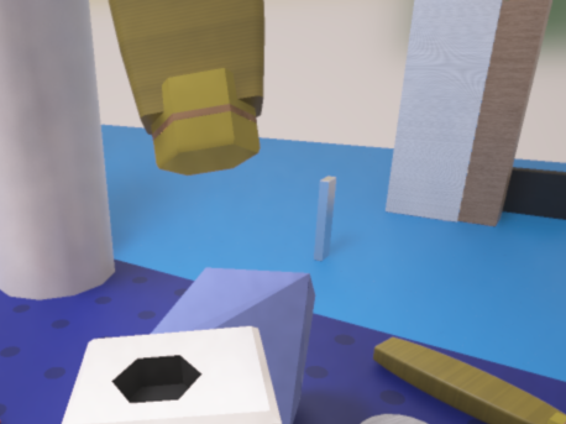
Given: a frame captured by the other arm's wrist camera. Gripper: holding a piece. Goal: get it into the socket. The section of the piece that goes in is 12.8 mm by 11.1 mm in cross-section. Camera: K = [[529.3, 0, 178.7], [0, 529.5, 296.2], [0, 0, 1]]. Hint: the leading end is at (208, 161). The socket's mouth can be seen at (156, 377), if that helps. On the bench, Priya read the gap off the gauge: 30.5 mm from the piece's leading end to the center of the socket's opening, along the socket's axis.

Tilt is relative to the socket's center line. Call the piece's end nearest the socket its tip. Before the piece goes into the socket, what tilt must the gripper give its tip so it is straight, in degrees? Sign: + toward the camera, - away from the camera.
-27°
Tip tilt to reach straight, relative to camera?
27° away from the camera.
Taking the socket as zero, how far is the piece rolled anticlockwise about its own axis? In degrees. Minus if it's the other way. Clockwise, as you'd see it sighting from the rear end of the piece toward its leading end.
-2
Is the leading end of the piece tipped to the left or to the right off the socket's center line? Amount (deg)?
Right, 1 degree
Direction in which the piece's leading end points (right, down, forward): [0.13, 0.99, -0.03]
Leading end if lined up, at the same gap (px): (126, 170)
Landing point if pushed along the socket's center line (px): (225, 371)
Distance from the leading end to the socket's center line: 0.010 m
